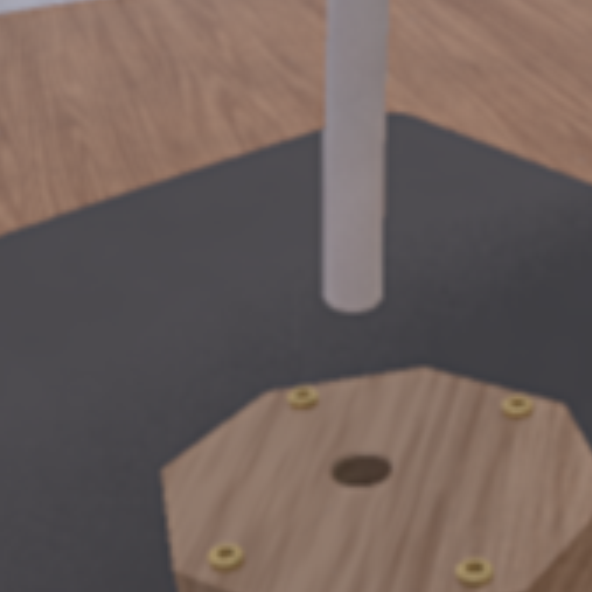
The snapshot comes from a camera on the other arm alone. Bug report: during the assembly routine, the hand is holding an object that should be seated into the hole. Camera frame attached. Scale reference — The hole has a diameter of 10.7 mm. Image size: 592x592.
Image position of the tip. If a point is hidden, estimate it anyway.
(352, 300)

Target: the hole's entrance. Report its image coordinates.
(362, 468)

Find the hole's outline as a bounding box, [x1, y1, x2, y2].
[331, 451, 392, 485]

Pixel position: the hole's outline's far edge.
(360, 452)

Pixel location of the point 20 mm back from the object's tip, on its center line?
(353, 184)

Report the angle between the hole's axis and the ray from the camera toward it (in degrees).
58

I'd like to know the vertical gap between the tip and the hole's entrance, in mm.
32.7

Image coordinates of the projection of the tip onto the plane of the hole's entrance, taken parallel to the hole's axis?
(369, 470)

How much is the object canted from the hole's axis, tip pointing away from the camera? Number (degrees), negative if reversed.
-1

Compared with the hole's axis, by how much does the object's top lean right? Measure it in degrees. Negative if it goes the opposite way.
+5
